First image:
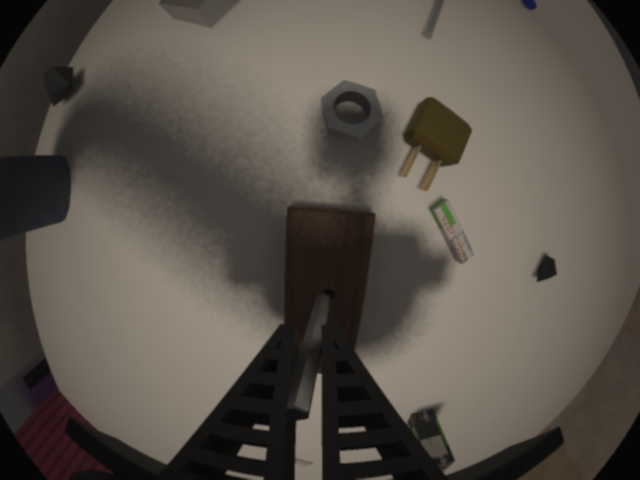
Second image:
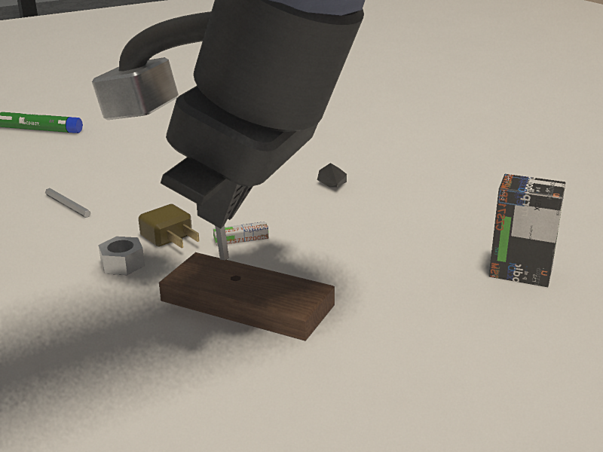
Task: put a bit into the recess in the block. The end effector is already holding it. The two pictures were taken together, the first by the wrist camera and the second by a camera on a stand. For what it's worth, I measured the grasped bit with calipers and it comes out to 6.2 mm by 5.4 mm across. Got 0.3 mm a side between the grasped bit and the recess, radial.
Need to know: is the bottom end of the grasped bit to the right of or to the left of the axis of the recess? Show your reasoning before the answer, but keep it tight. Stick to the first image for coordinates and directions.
Leading end at x=323, y=299, recess at x=328, y=294
Gap along the axis ≈ 14.4 mm
Pushed straight in, it lands at x=323, y=285
Its miss has a component of 5.1 px to the left
Scale that way ≈ 2.11 px/mm
Offset = 5.1 / 2.11 = 2.4 mm
Final answer: Left

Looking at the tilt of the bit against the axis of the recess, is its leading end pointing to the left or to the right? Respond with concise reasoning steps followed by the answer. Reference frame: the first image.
Leading end at x=323, y=299
50 mm back along its center line: x=300, y=395
If it were straight, that would be at x=324, y=398
The difference has a component of 23.6 px to the left
At about 4.45 px/mm, that's 23.6 / 4.45 = 5.3 mm
Its rear end leans asin(5.3 / 50) = 6° that way, so its leading end points to the right
Final answer: Right

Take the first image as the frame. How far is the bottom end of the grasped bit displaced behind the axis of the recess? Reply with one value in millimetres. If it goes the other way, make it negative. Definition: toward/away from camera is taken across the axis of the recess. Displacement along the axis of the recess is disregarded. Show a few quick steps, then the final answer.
The first image: leading end at x=323, y=299, recess at x=328, y=294
The second image: leading end at x=224, y=257, recess at x=235, y=278
Let g be the gap along the axis, d the offset away from the first image's camera, and s the offset to the right in the first image
s ≈ -2.4 mm
In the first image it looks 1.7 mm out along the axis: 0.45 g + 0.89 d + 0.02 s = 1.7
In the second image it looks 12.4 mm out along the axis: 0.85 g - 0.22 d + 0.47 s = 12.4
Solving: g = 14.5 mm, d = -5.4 mm
Final answer: -5.4

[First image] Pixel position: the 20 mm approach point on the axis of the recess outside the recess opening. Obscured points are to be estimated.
x=329, y=317

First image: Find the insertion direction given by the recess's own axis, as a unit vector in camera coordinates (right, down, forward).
[0.01, -0.22, 0.97]

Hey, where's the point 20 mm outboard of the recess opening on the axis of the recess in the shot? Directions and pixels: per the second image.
x=233, y=248

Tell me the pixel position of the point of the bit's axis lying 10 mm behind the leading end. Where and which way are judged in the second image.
x=222, y=243

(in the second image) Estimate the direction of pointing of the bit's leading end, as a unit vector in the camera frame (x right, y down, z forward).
[0.06, 0.84, 0.54]

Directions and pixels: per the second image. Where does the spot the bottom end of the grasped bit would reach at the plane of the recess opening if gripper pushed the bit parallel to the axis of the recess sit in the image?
x=225, y=278
